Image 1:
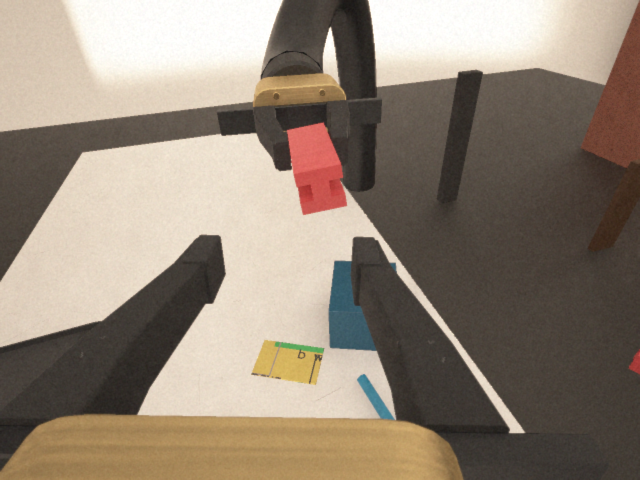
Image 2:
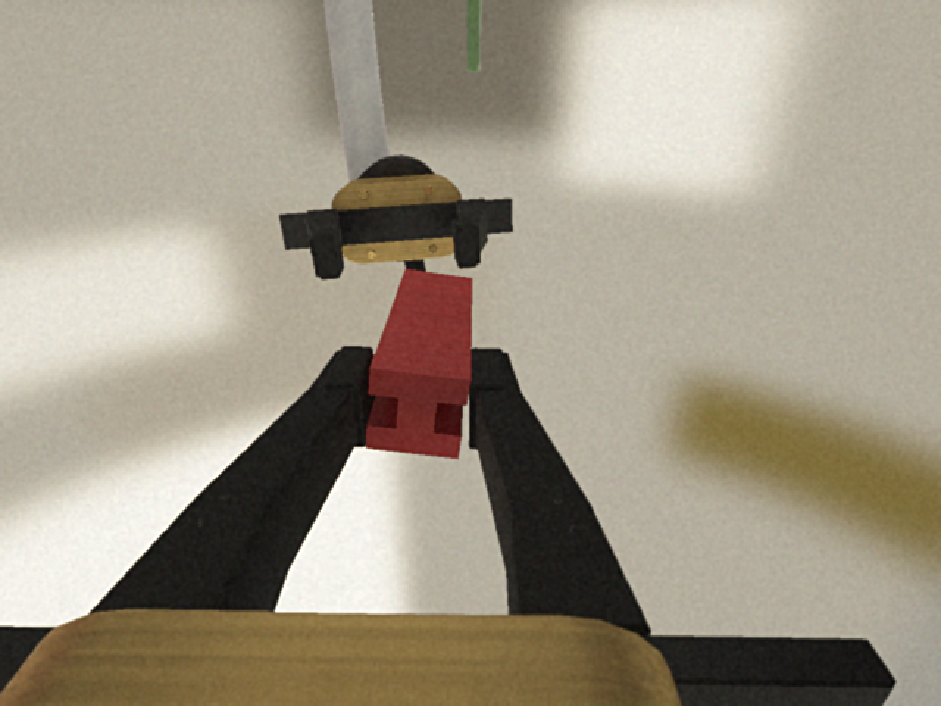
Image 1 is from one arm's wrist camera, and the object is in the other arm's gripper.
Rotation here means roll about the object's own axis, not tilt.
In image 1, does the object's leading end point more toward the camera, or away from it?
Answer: Toward
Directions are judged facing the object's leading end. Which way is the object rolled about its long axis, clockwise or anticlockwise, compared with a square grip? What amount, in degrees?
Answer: Anticlockwise, 7 degrees
